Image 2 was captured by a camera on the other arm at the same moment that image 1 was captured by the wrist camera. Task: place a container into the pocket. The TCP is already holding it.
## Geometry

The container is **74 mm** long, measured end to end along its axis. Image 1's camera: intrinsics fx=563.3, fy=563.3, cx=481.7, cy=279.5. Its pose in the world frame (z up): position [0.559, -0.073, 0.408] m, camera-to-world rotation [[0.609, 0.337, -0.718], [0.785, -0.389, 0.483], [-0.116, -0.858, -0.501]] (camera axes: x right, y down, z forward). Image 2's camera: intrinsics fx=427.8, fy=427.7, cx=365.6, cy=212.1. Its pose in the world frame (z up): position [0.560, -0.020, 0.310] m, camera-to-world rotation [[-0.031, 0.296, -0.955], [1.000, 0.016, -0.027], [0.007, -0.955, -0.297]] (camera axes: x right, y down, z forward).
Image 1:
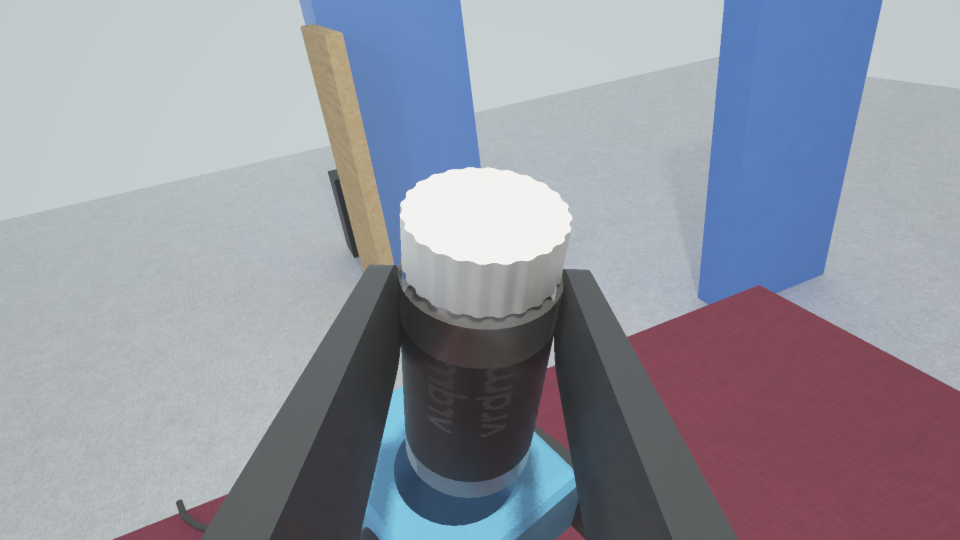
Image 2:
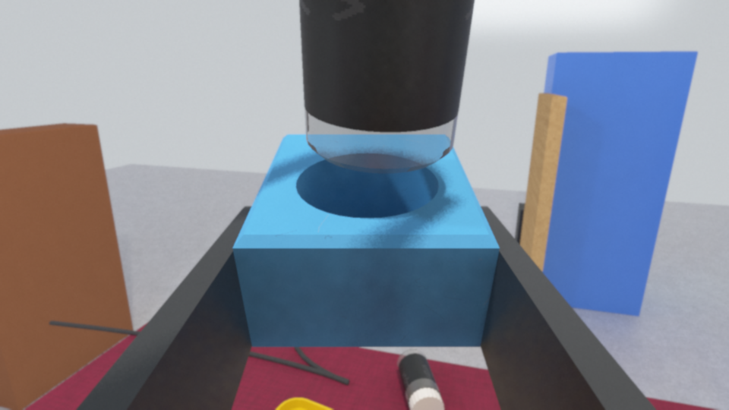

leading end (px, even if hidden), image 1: (467, 443)
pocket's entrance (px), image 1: (455, 465)
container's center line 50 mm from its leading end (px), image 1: (478, 308)
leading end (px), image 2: (379, 145)
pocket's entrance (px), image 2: (367, 181)
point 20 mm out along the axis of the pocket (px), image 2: (367, 99)
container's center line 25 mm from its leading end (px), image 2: (385, 26)
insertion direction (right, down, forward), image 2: [0.00, 0.86, 0.51]
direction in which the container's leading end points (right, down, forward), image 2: [-0.03, 0.85, 0.53]
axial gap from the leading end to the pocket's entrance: 10.0 mm
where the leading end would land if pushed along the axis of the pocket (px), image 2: (378, 184)
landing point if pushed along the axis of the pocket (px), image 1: (467, 463)
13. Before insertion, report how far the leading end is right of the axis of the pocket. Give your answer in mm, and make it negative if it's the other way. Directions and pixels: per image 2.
2.8
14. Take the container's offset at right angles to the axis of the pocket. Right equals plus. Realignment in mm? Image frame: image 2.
-2.8 mm
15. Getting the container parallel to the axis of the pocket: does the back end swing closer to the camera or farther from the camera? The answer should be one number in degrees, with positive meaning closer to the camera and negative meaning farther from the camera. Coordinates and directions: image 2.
-0.8
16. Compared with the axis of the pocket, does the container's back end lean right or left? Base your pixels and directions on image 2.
right
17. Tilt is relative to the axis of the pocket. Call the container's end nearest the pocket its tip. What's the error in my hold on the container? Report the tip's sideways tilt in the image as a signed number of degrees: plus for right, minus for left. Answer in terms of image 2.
-1.6°
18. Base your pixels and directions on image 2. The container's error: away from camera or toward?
Toward the camera.
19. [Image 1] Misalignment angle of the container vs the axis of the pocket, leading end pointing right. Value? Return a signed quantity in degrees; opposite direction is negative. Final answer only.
-1.7
